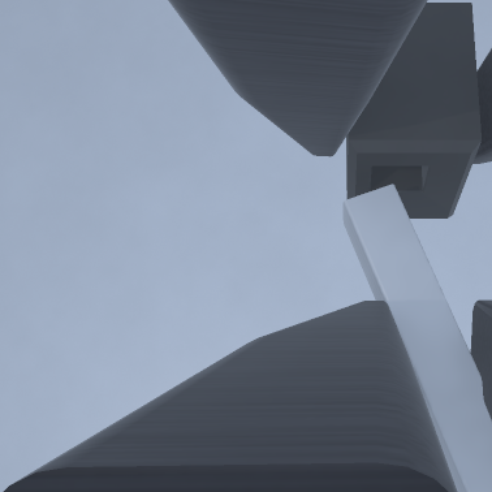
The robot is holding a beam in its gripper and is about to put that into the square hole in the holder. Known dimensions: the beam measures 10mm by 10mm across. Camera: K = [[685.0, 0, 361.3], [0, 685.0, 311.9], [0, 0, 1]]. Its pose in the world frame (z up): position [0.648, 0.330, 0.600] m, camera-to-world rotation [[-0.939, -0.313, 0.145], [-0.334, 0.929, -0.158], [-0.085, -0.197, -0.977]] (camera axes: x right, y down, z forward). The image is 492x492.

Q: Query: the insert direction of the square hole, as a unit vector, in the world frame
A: [0.36, -0.93, -0.07]
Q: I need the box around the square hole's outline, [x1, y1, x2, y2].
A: [369, 166, 429, 192]
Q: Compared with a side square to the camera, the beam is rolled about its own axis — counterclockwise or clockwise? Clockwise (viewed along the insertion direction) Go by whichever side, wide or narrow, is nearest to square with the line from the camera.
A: clockwise
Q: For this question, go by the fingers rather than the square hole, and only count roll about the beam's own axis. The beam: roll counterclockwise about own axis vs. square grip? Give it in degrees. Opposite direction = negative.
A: 0
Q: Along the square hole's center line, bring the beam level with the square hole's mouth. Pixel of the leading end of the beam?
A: (367, 180)
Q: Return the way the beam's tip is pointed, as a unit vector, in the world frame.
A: [0.66, -0.75, -0.07]
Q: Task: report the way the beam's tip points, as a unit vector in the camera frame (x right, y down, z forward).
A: [-0.37, -0.89, 0.28]
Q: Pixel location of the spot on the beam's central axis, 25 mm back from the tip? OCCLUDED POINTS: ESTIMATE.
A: (420, 324)
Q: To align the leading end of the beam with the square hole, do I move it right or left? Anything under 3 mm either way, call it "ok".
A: right
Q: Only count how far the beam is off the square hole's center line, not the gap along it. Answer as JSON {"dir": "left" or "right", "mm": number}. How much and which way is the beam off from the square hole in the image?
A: {"dir": "left", "mm": 5.8}
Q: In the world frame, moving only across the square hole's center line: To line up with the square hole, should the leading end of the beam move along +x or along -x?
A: -x
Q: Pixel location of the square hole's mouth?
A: (398, 180)
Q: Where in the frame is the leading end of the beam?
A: (368, 204)
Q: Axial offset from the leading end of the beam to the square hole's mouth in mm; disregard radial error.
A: 5.0 mm
